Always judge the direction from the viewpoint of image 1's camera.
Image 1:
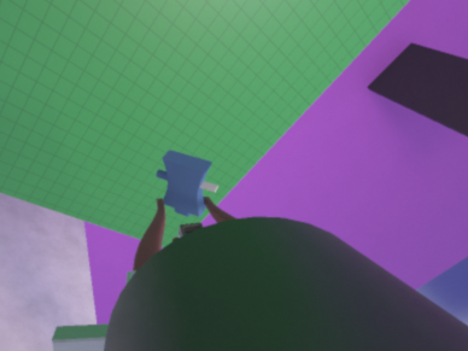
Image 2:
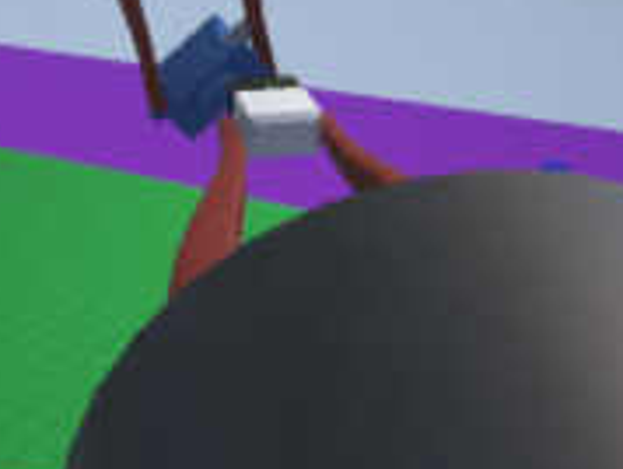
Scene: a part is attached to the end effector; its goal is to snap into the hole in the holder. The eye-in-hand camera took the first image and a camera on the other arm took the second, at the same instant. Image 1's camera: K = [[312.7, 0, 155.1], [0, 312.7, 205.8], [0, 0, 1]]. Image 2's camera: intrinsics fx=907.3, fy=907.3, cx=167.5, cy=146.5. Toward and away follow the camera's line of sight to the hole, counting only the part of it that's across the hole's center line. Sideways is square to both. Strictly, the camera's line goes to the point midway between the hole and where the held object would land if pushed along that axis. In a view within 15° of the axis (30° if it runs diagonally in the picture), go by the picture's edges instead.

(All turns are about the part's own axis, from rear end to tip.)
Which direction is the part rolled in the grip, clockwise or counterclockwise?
clockwise
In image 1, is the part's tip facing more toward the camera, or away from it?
away
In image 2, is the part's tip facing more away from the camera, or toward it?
toward
